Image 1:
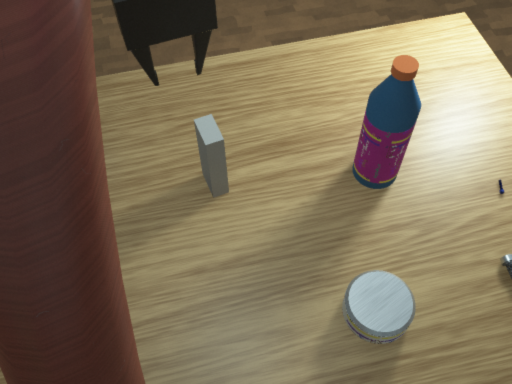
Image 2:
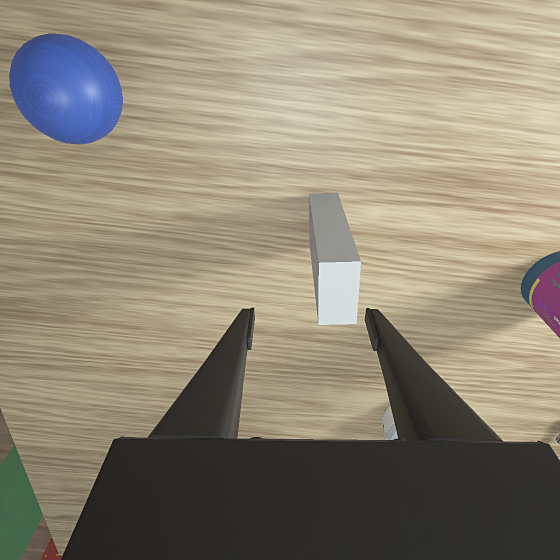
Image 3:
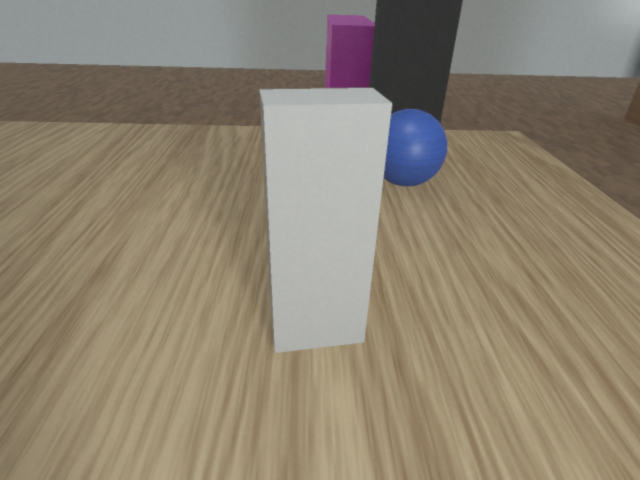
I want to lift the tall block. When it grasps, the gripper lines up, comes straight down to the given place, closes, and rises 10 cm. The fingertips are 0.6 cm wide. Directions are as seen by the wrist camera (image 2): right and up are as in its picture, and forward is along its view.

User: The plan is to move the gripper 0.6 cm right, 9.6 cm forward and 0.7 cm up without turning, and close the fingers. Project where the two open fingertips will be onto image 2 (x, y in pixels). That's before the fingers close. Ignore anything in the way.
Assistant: [272, 290] and [342, 291]

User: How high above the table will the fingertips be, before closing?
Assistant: 10.1 cm

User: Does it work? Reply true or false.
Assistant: false
